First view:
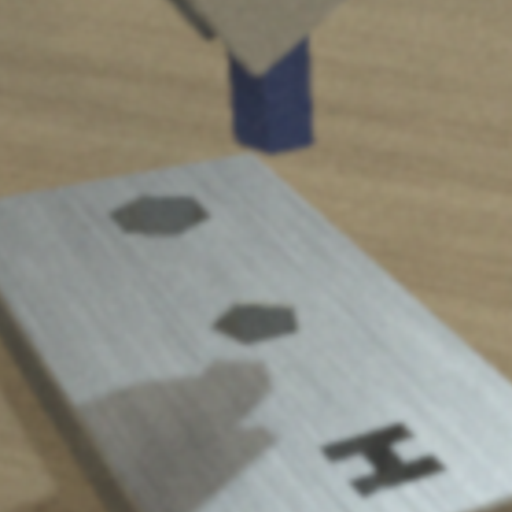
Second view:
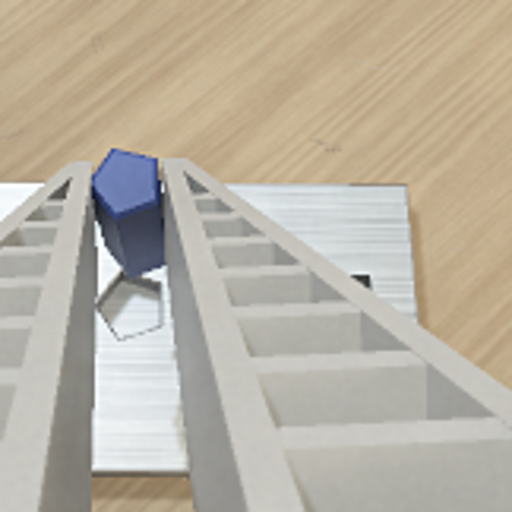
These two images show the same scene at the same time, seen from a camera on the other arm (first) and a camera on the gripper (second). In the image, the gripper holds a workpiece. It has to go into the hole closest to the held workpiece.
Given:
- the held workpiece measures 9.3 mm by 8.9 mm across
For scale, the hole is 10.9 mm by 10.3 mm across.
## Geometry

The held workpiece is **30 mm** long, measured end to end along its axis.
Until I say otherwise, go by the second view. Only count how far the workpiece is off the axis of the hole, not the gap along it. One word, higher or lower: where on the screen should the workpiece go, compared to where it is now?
lower
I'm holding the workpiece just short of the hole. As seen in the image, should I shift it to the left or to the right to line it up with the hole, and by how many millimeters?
To the left, 1.7 mm
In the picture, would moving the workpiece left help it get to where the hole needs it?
Yes
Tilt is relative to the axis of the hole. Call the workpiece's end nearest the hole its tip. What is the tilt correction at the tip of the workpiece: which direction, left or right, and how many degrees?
Left, 2.8°
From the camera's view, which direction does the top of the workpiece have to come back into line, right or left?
Right
